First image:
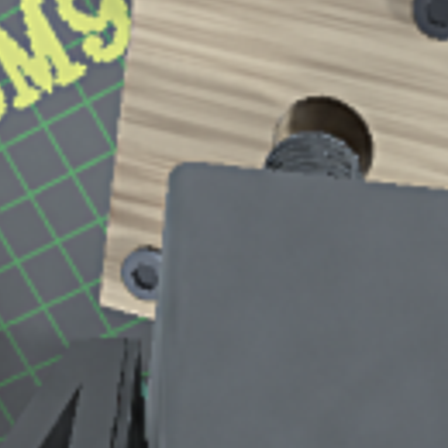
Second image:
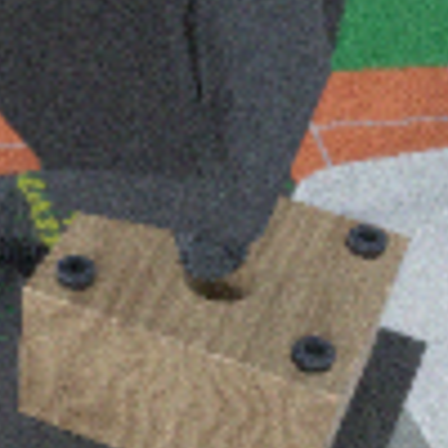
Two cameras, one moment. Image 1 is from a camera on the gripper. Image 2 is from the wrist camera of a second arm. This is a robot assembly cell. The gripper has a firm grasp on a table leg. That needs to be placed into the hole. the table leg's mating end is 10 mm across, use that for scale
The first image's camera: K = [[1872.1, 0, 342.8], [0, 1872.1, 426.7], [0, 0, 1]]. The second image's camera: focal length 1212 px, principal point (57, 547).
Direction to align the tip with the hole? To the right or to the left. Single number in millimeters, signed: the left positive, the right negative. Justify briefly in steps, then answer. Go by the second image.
Tip at (214, 251), hole at (220, 276)
Gap along the axis ≈ 4.1 mm
Pushed straight in, it lands at (210, 274)
Its miss has a component of 10.4 px to the left
Scale that way ≈ 7.17 px/mm
Offset = 10.4 / 7.17 = 1.5 mm
Final answer: -1.5
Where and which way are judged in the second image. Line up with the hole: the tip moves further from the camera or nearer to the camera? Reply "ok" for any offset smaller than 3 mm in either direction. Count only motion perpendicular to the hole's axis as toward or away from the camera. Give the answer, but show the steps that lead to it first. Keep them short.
The second image: tip at (214, 251), hole at (220, 276)
The first image: tip at (311, 173), hole at (322, 147)
Let g be the gap along the axis, d the offset away from the second image's camera, and s the offset to the right in the second image
s ≈ -1.4 mm
In the second image it looks 3.2 mm out along the axis: 0.76 g + 0.65 d = 3.2
In the first image it looks 0.9 mm across the axis (right is positive): -0.71 d - 0.71 s = 0.9
Solving: g = 4.1 mm, d = 0.1 mm
Final answer: ok
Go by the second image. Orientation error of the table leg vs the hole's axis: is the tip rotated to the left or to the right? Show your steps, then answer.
Tip at (214, 251)
10 mm back along its center line: (204, 204)
If it were straight, that would be at (226, 191)
The difference has a component of 18.9 px to the left
At about 7.69 px/mm, that's 18.9 / 7.69 = 2.5 mm
Its rear end leans asin(2.5 / 10) = 14° that way, so its tip points to the right
Final answer: right
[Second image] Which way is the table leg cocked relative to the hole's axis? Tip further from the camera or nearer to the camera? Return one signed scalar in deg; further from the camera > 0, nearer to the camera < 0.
15
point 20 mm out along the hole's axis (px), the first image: (262, 209)
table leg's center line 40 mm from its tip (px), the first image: (313, 428)
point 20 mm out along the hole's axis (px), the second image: (245, 155)
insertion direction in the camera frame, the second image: [-0.05, 0.59, 0.81]
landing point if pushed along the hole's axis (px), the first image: (322, 161)
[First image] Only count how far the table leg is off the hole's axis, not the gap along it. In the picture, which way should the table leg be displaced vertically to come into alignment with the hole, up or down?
Up
